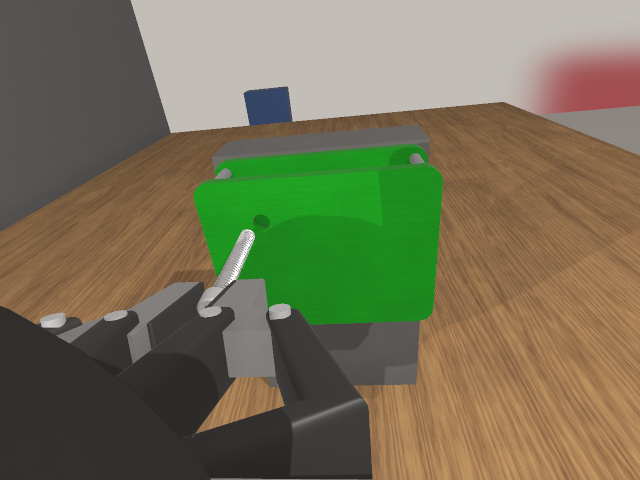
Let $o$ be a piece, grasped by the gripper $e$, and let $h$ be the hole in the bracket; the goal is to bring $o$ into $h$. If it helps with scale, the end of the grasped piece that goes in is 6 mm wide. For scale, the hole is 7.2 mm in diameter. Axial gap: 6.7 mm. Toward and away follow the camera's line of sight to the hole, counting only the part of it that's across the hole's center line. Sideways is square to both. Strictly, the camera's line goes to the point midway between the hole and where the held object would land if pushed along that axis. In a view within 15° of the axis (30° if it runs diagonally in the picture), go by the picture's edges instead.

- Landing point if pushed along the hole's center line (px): (251, 227)
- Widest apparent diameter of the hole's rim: 18 px
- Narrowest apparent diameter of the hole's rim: 15 px
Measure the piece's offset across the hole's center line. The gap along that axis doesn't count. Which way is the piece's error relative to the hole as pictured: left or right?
Left
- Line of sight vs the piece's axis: 33°
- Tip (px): (248, 235)
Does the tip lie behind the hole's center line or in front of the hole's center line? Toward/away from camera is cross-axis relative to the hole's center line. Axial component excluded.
Behind
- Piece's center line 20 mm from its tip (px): (234, 263)
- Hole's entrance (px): (261, 222)
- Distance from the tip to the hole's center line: 4.9 mm
